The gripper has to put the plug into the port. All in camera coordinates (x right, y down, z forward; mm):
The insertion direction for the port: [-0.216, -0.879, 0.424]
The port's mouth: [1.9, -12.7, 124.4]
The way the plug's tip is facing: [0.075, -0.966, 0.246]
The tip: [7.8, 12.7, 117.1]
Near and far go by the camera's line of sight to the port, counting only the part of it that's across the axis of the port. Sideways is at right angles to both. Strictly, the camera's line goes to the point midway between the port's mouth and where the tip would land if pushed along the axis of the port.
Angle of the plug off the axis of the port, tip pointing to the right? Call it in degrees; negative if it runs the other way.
18.0

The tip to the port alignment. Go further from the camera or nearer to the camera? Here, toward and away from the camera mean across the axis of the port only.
Nearer

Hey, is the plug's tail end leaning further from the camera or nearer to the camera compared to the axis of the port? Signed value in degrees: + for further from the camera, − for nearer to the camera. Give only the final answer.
9.3
